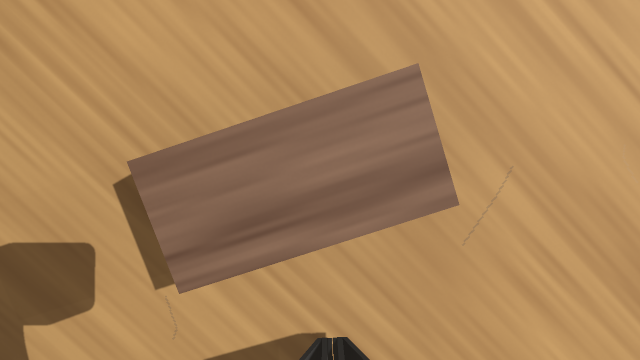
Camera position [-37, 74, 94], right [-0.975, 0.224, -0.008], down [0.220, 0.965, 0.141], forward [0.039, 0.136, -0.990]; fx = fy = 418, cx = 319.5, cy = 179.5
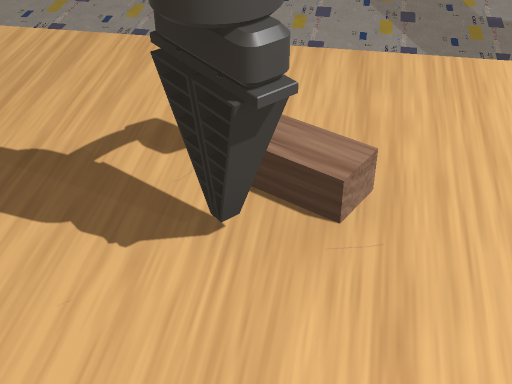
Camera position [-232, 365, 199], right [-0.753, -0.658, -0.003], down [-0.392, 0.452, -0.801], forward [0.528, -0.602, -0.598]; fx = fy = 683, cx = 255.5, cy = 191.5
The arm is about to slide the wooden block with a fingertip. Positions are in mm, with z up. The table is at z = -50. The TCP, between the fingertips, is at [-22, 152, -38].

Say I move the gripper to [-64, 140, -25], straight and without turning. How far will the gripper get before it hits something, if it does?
All the way
